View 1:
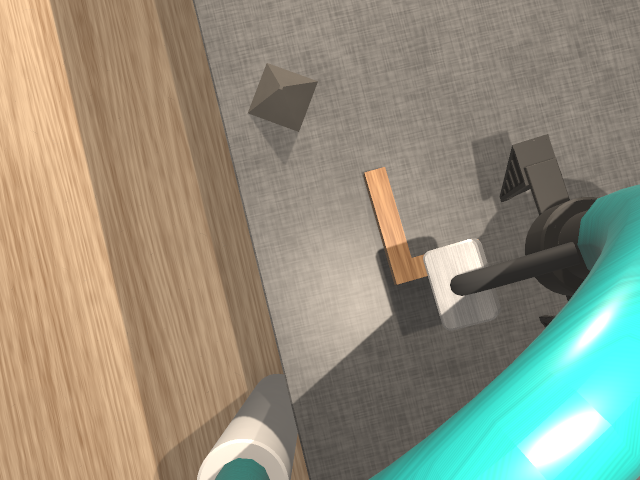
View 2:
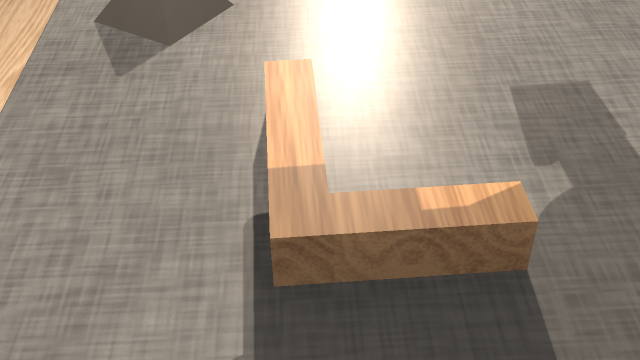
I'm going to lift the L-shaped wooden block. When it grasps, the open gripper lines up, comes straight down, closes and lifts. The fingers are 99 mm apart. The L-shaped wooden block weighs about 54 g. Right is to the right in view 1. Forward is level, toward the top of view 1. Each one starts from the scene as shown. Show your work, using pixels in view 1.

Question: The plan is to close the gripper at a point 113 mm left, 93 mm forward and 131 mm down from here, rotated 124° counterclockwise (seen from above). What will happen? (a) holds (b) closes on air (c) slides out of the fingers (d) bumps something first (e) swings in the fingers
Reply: Open fingertips: [343, 211] and [404, 134]
Their height above the table: 11 mm
Way in: clear.
The fingers overlap it by 12 mm from their tips.
They meet a corner or a slope.
That's too steep for friction to hold.
Answer: c

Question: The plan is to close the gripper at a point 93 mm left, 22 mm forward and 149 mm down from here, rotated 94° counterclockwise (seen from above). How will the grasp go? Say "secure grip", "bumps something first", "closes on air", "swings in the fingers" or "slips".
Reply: Open fingertips: [348, 261] and [438, 226]
Their height above the table: -6 mm
Way in: a finger hits the table at [347, 258].
Answer: bumps something first

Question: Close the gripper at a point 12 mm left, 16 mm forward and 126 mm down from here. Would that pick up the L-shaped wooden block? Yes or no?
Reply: Open fingertips: [461, 201] and [492, 296]
Their height above the table: 16 mm
Way in: clear.
The fingers overlap it by 7 mm from their tips.
Width at the pads: 20 mm
Once gripped, the pads press on it head-on.
Weight: about 54 g
Center of mass: [410, 238], 68 mm horizontally from the middle of where it's gripped
The pads can hold that.
Answer: Yes

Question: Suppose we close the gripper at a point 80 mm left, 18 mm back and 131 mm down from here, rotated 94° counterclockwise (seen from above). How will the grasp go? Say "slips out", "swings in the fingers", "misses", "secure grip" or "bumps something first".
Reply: Open fingertips: [361, 300] and [454, 265]
Their height above the table: 11 mm
Way in: a finger hits the L-shaped wooden block at [456, 262].
Answer: bumps something first
